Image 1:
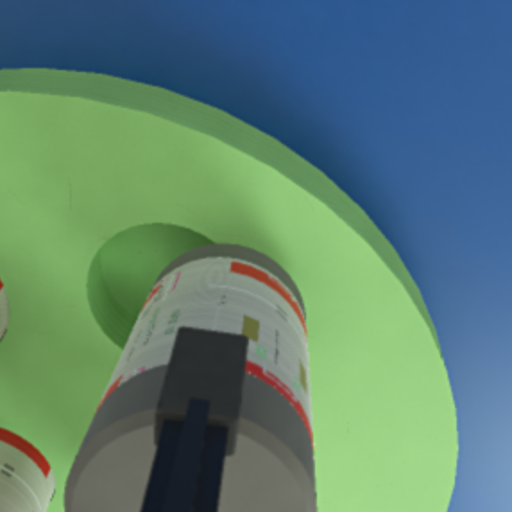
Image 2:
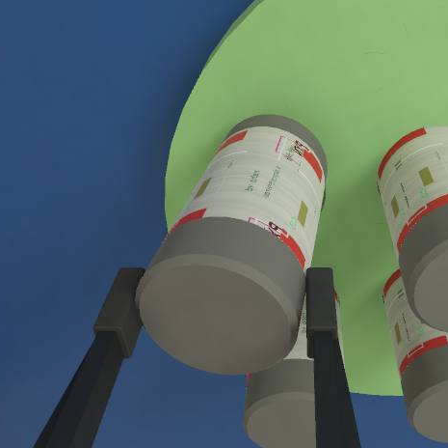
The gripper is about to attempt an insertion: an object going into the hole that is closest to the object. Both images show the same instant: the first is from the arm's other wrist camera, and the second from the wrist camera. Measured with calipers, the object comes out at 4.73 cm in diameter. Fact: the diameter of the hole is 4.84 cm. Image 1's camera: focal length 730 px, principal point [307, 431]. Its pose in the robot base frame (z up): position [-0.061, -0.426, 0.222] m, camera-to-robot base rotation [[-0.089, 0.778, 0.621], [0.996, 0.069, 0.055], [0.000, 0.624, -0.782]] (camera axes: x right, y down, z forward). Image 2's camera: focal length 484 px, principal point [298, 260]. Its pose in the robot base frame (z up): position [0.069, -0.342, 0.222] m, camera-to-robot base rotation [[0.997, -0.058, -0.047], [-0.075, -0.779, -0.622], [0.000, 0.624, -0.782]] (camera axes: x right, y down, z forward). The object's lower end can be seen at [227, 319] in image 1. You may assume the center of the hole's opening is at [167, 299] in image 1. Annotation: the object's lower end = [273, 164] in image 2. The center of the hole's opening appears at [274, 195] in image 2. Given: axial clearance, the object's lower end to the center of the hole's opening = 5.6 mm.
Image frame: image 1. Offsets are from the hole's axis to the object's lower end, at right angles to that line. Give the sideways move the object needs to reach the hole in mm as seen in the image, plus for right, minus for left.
-18.6 mm

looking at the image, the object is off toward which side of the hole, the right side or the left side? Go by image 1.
the right side

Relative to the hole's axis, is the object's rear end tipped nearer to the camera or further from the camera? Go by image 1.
nearer

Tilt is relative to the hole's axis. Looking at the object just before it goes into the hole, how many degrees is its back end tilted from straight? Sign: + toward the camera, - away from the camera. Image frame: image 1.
+8°
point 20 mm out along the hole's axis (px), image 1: [156, 334]
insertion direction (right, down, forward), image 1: [0.00, -0.62, 0.78]
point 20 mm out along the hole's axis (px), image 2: [272, 218]
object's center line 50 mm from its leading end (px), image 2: [249, 229]
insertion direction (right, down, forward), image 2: [0.00, -0.62, 0.78]
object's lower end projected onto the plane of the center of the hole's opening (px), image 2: [274, 159]
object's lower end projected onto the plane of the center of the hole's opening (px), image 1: [228, 310]
